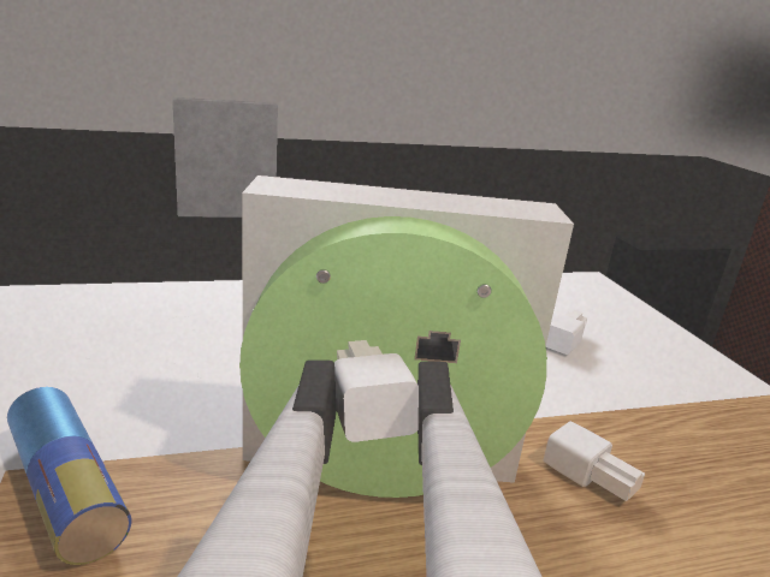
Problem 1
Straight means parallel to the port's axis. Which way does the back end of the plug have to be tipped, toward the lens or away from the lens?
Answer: Away from the lens
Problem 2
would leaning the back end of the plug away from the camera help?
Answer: yes
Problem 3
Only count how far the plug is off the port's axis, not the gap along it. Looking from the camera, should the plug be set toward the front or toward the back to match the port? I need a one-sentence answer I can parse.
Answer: It should be set toward the back.
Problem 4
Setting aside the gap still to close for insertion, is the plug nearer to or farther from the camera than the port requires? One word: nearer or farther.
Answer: nearer
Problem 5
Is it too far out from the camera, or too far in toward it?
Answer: Too far in toward the camera, 6.8 mm.
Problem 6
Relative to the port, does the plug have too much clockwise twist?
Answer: No.
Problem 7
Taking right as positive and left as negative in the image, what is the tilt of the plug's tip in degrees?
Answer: -13°
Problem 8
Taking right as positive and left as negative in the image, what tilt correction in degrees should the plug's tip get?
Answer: 13°
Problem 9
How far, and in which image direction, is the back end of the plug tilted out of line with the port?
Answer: 13° to the right
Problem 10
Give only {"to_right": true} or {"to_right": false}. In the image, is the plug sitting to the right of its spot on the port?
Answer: {"to_right": false}
